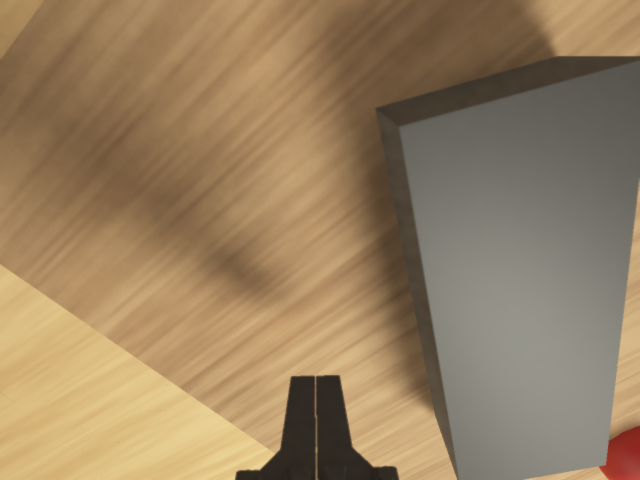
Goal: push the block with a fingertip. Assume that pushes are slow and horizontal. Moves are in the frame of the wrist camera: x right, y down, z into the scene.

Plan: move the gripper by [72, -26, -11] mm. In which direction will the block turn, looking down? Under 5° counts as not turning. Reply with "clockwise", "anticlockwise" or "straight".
straight

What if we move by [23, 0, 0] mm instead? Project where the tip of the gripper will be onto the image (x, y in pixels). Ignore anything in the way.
[373, 385]
